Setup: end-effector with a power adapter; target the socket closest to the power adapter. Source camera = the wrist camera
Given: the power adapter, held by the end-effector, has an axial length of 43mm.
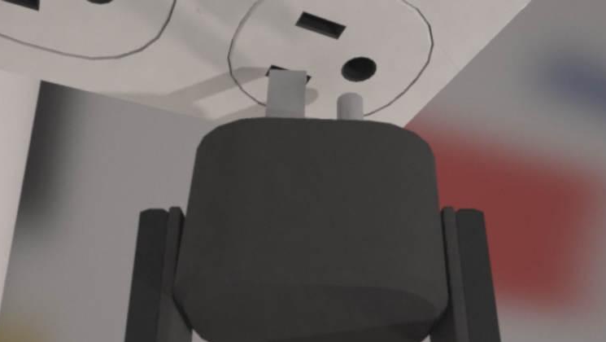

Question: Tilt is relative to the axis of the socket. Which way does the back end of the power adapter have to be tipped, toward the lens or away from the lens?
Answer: Away from the lens
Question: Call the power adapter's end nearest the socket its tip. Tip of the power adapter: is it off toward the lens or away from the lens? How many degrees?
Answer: Away from the lens, 3°
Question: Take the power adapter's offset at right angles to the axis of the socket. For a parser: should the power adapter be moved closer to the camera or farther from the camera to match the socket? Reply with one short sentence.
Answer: It should be moved closer to the camera.
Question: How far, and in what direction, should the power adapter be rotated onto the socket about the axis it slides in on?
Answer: 26 degrees clockwise
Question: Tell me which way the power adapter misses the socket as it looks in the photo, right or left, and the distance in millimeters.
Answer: Left, 2.8 millimeters
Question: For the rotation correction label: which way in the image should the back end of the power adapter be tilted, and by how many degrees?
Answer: Right, 5°
